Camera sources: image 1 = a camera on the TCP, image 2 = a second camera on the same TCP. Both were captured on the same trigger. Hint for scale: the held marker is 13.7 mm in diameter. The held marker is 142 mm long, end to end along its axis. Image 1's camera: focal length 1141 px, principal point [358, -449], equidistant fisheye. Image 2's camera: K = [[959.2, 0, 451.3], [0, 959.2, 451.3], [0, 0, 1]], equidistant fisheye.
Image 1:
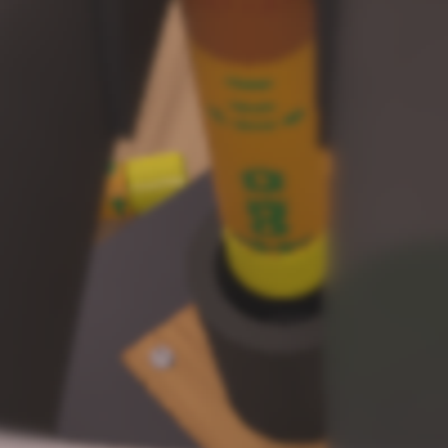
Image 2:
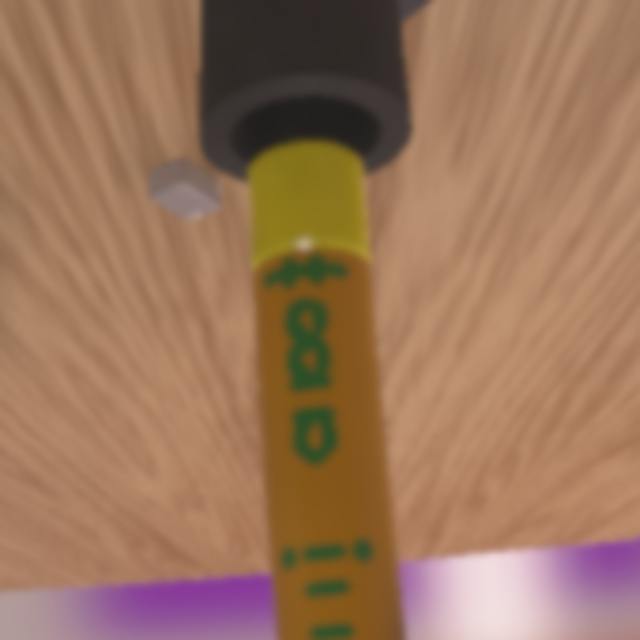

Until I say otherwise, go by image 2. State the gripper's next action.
It's lined up and straight, so guide it straight in.
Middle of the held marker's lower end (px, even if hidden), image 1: [282, 253]
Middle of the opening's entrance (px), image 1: [281, 265]
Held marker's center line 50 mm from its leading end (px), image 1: [257, 54]
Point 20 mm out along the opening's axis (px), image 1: [273, 203]
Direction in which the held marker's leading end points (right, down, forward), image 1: [0.00, 0.86, 0.51]
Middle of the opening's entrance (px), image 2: [306, 137]
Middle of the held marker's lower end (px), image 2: [305, 165]
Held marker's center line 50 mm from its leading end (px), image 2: [336, 588]
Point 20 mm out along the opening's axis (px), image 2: [315, 287]
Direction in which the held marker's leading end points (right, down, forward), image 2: [-0.11, -0.97, 0.22]
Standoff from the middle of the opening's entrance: 3.9 mm
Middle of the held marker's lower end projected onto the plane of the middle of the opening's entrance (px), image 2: [303, 138]
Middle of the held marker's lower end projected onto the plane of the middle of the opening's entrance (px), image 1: [284, 264]
